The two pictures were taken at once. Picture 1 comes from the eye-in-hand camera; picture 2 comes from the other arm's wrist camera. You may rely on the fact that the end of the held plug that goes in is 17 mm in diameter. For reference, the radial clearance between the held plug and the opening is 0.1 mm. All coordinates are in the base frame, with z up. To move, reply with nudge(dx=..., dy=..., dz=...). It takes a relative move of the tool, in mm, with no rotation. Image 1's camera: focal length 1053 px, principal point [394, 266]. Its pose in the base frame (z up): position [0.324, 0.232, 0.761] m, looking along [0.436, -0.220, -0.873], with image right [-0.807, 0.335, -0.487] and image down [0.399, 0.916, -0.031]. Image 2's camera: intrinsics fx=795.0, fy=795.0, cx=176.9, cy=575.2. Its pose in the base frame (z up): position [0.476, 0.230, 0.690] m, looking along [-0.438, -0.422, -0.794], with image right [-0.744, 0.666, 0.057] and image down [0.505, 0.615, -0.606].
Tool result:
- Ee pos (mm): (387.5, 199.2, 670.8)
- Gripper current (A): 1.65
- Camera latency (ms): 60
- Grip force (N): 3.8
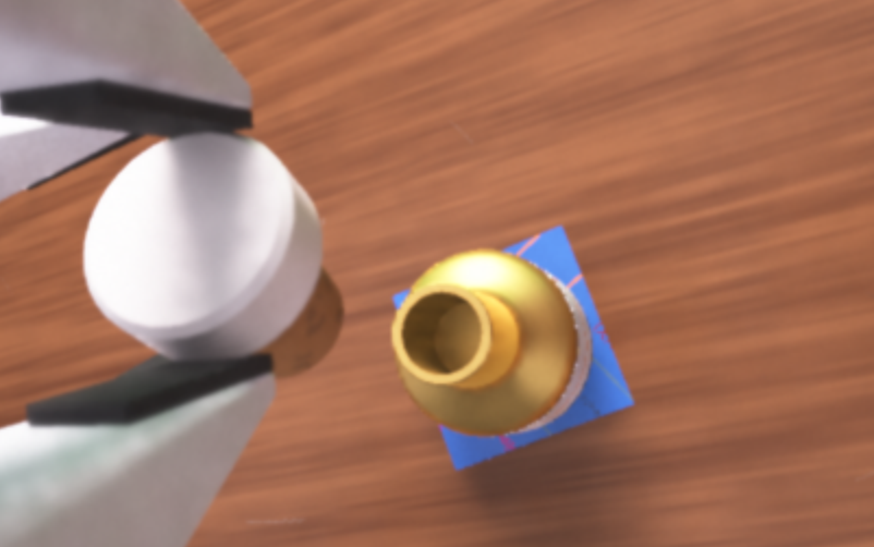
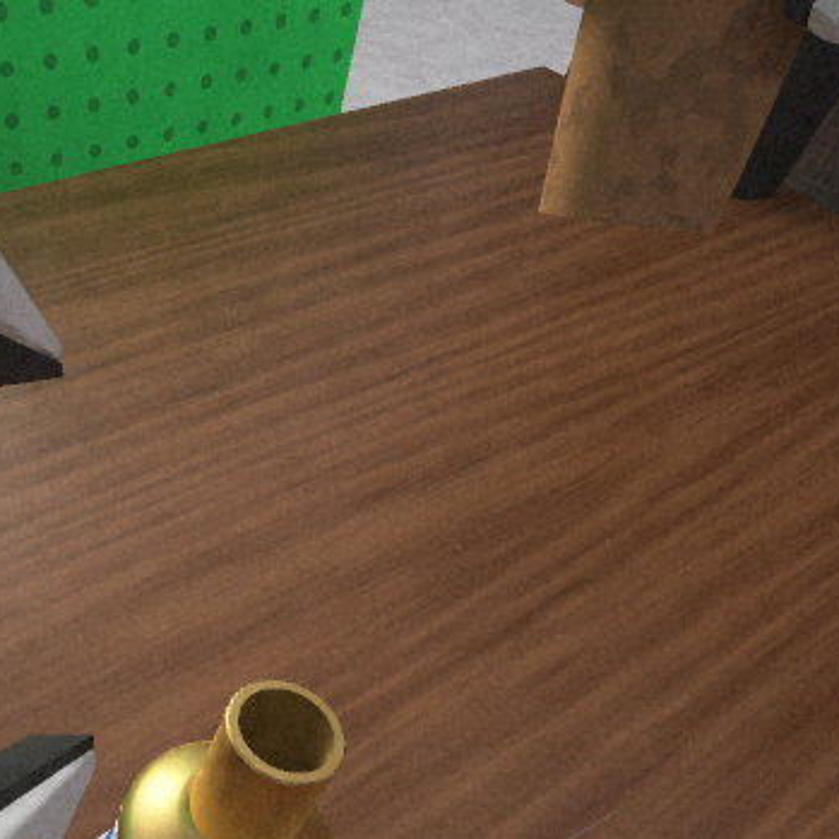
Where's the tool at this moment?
(387.5, 199.2, 670.8)
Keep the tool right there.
nudge(dx=0.0, dy=0.0, dz=0.0)
